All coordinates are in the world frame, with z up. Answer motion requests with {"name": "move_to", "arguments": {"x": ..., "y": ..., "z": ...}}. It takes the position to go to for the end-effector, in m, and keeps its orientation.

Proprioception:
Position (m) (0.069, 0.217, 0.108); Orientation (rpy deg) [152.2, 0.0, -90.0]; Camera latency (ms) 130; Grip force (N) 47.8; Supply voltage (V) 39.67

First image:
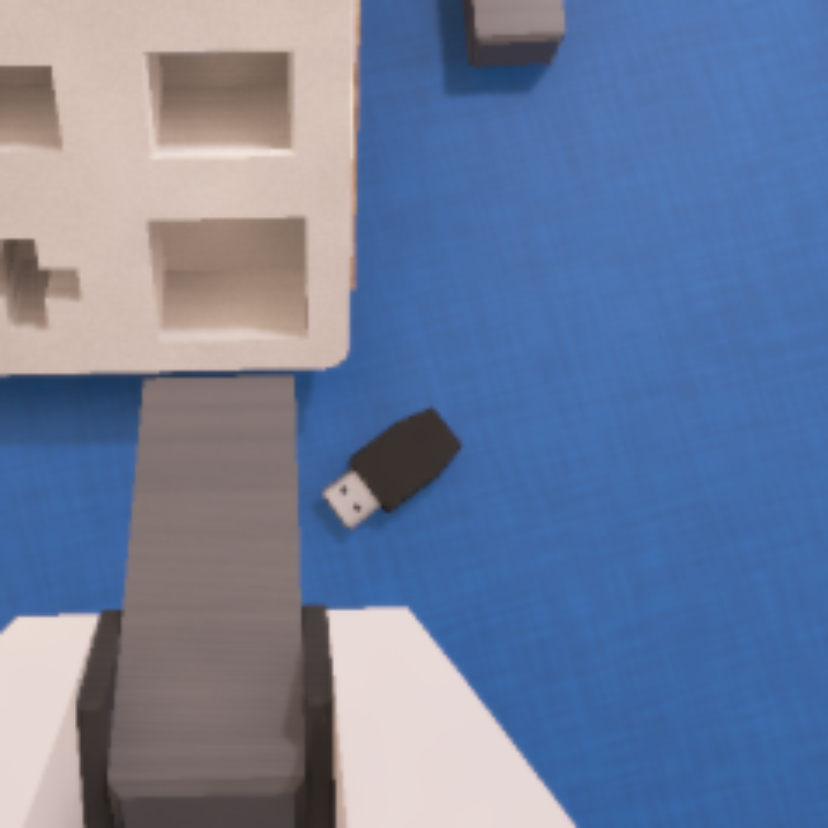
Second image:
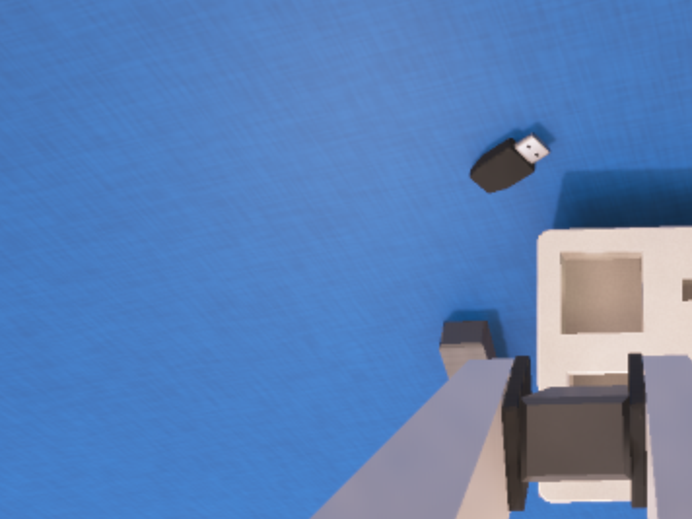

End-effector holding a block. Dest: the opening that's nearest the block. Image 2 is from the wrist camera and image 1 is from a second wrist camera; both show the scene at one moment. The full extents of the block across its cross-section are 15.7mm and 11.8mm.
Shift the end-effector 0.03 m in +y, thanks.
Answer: {"name": "move_to", "arguments": {"x": 0.069, "y": 0.247, "z": 0.108}}
